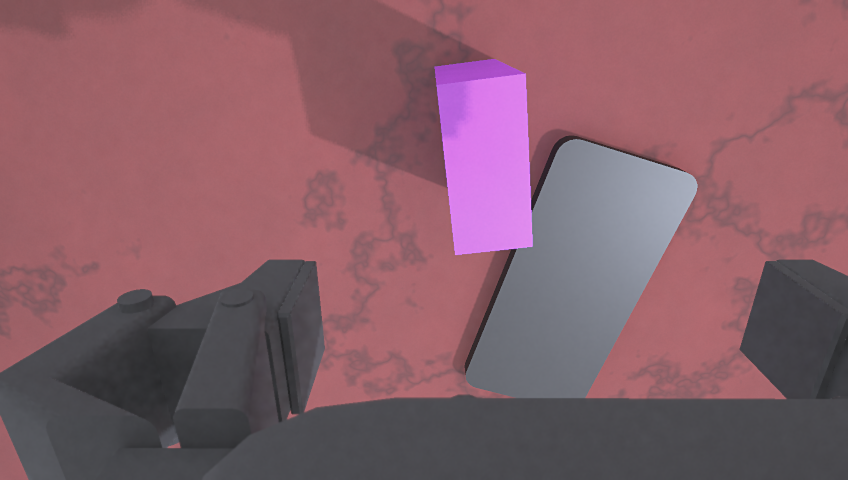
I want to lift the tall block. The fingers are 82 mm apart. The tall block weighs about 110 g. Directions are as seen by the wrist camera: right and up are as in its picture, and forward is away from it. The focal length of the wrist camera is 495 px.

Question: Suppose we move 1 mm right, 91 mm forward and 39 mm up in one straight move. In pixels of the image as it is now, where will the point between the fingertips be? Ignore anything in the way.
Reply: (483, 169)

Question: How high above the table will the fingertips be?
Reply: 51 mm

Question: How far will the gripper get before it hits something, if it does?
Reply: All the way

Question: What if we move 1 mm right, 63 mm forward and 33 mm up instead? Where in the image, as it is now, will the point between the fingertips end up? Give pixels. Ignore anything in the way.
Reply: (495, 176)

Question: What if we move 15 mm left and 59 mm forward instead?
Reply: (444, 280)

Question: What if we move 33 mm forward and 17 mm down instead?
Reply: (506, 354)

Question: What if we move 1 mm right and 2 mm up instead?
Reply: (542, 295)

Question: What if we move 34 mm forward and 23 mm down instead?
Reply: (505, 377)

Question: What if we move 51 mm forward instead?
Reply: (496, 282)

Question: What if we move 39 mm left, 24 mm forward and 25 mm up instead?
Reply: (348, 186)
